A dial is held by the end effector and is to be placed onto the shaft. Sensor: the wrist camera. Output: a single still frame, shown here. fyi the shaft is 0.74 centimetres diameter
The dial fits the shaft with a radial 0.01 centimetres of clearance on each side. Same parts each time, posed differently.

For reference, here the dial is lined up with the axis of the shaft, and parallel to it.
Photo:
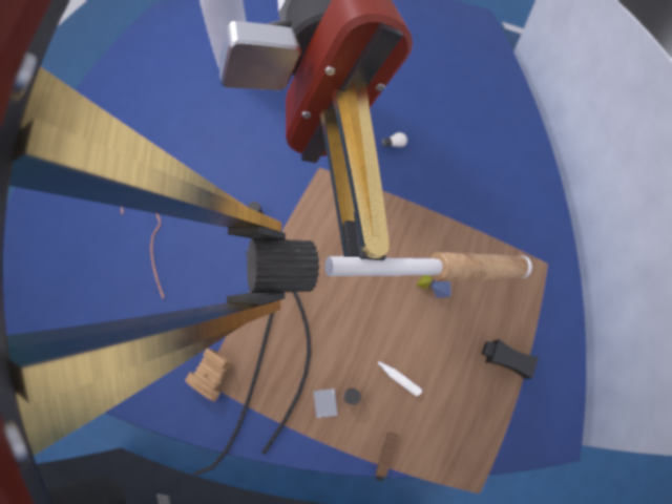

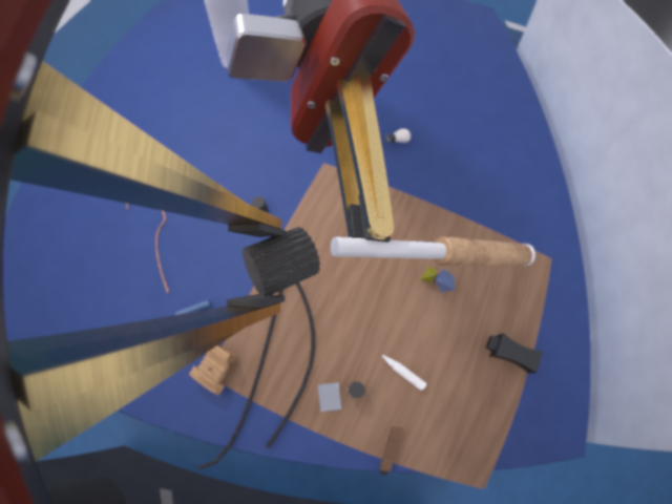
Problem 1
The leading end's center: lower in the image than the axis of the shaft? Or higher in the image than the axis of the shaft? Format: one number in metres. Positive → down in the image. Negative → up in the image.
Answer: 0.0019

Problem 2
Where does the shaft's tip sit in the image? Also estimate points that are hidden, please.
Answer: (334,246)

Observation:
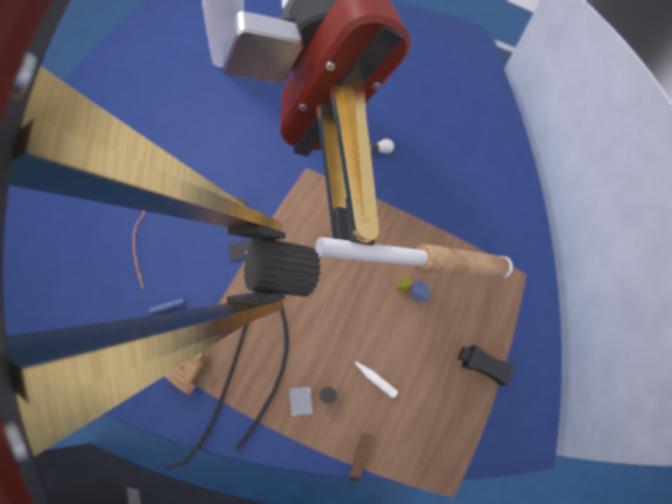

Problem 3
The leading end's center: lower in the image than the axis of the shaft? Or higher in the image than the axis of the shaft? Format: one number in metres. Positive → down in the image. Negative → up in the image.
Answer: 0.0100

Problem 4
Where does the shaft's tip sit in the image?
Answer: (319,246)

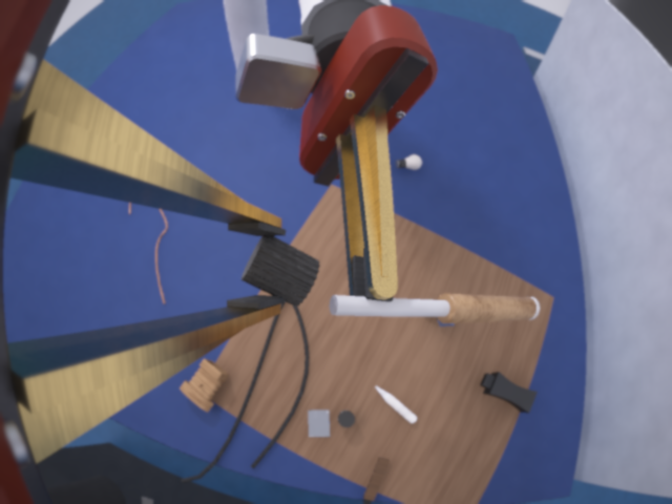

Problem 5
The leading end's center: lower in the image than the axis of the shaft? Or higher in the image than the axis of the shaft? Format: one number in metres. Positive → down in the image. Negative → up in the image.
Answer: -0.0074

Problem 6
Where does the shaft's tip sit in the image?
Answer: (333,305)

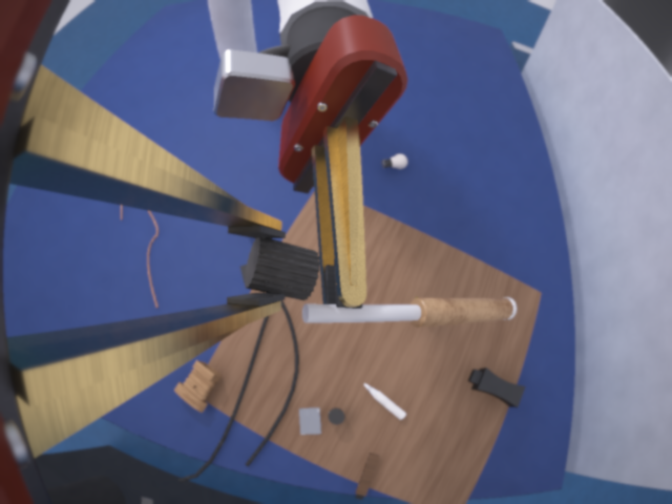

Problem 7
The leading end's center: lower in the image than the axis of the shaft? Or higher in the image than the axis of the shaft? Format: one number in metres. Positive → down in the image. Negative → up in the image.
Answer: -0.0145

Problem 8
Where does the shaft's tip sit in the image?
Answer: (305,313)

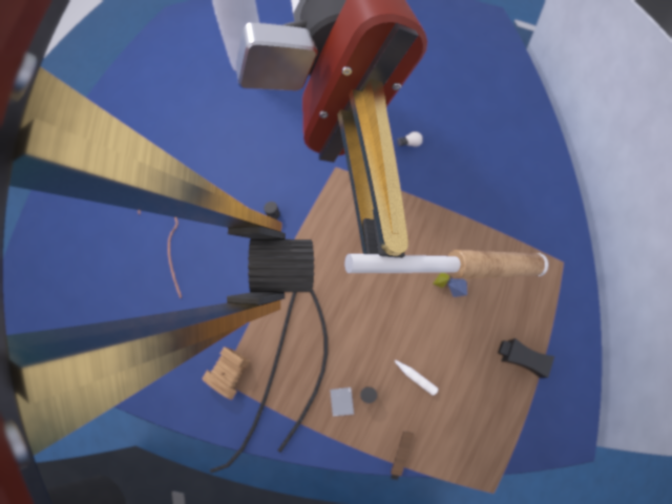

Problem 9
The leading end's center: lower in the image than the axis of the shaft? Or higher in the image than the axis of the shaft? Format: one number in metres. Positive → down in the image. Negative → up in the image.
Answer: 0.0010

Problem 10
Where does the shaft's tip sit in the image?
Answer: (348,263)

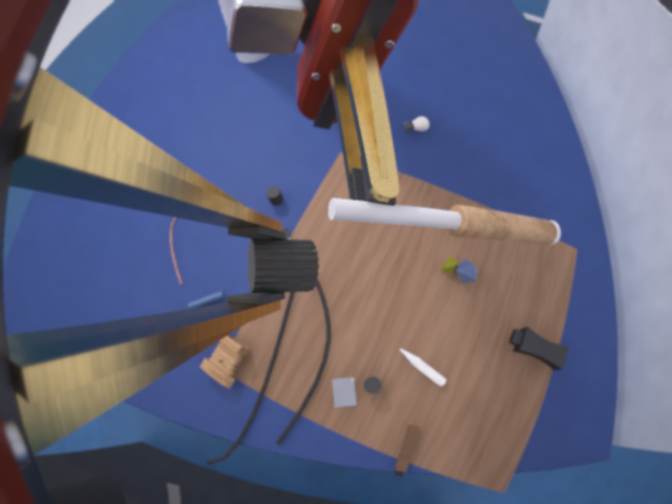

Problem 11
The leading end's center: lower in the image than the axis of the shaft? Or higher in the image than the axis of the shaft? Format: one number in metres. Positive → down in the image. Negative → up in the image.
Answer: 0.0205

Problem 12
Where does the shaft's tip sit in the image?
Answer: (331,209)
